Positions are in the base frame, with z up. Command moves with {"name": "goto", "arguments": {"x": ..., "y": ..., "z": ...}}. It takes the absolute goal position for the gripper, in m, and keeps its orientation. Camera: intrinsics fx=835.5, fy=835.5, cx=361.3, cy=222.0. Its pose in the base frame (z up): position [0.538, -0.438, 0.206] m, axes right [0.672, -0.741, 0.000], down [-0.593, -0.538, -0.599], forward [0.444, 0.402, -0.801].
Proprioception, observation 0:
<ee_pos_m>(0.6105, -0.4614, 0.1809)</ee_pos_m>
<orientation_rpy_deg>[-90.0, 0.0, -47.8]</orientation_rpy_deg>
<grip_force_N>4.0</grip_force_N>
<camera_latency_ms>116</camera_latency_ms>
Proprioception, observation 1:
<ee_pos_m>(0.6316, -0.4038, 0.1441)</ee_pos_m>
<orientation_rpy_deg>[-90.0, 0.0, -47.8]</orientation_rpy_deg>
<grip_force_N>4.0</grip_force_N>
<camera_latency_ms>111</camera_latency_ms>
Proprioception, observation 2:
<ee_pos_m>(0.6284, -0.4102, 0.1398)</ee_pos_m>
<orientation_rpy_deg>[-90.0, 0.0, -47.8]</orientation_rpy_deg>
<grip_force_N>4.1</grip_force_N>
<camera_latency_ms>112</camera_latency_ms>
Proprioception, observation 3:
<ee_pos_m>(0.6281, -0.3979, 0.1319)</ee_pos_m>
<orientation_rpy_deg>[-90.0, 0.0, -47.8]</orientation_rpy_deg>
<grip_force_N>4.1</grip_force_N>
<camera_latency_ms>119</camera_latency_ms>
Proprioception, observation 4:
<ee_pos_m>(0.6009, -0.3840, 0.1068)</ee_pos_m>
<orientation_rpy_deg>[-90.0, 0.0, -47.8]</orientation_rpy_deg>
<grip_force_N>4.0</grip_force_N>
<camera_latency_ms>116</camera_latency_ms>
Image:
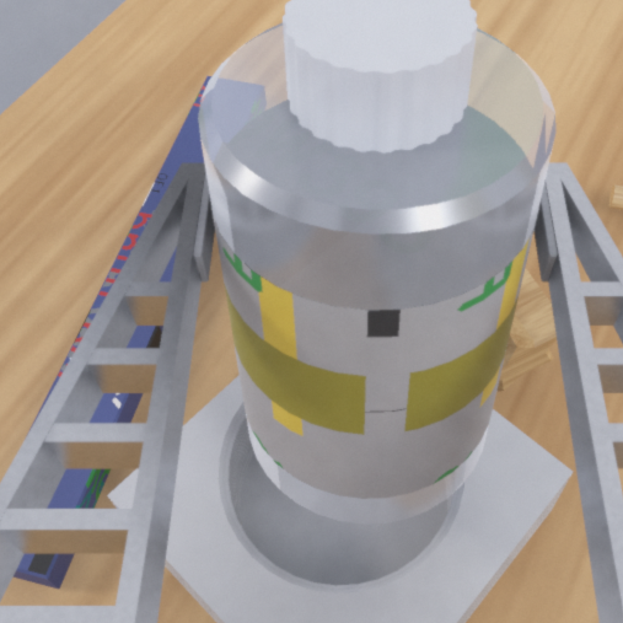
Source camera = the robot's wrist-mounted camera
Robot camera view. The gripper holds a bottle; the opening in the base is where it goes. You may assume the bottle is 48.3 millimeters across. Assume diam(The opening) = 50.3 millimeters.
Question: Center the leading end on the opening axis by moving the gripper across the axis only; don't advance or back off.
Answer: {"name": "goto", "arguments": {"x": 0.5952, "y": -0.3817, "z": 0.1068}}
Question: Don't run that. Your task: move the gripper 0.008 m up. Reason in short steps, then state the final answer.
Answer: Now at (0.6009, -0.3840, 0.1068)
Move by (0.0000, 0.0000, 0.0080)
x: 0.6009 + 0.0000 = 0.6009
y: -0.3840 + 0.0000 = -0.3840
z: 0.1068 + 0.0080 = 0.1148
Answer: {"name": "goto", "arguments": {"x": 0.6009, "y": -0.3840, "z": 0.1148}}
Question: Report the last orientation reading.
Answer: [-90.0, 0.0, -47.8]
